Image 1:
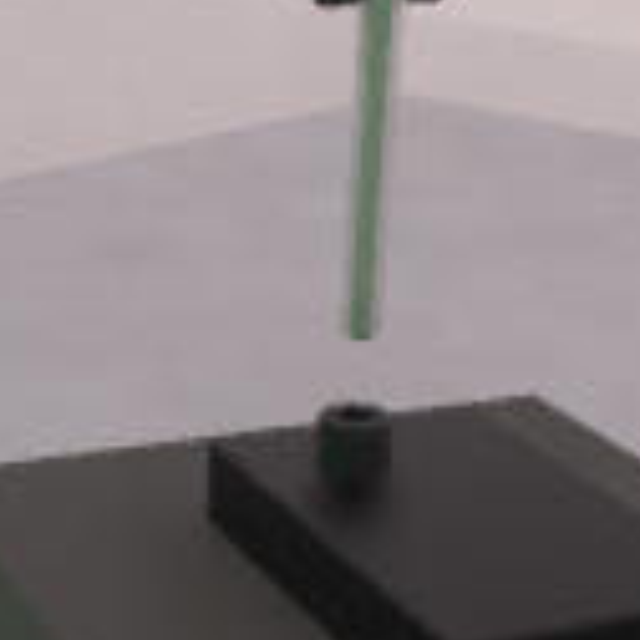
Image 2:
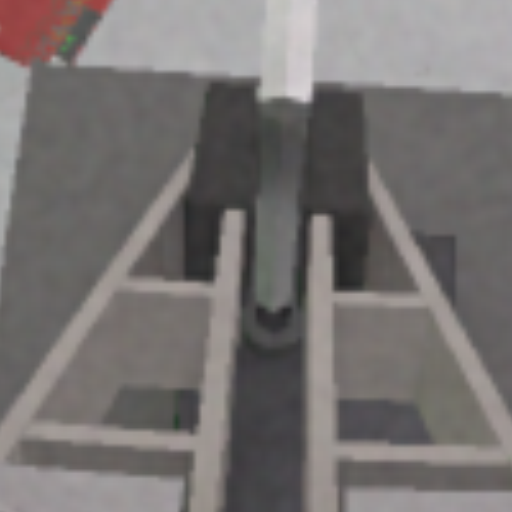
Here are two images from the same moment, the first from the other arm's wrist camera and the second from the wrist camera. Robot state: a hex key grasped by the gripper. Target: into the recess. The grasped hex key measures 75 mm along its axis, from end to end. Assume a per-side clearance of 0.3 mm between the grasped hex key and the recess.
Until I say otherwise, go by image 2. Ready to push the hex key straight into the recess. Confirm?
Yes. It's lined up and straight, so push it straight in.
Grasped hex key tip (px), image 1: [360, 334]
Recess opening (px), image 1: [355, 414]
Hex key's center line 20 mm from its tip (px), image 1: [369, 188]
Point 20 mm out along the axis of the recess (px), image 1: [365, 275]
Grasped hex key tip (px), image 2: [273, 294]
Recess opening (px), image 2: [273, 315]
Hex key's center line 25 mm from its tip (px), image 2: [276, 240]
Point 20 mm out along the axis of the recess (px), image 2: [275, 277]
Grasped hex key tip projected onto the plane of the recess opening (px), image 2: [272, 315]
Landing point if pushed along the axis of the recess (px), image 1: [354, 414]
